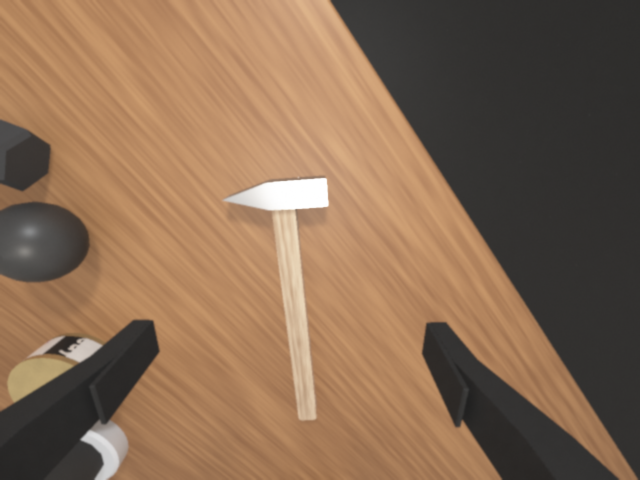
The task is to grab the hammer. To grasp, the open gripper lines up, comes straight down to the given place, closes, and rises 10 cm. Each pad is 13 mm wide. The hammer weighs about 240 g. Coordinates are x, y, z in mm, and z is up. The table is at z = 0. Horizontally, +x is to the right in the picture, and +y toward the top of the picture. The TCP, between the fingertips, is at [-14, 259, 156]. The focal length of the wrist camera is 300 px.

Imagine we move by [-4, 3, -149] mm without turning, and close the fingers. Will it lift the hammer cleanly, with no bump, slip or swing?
Yes.
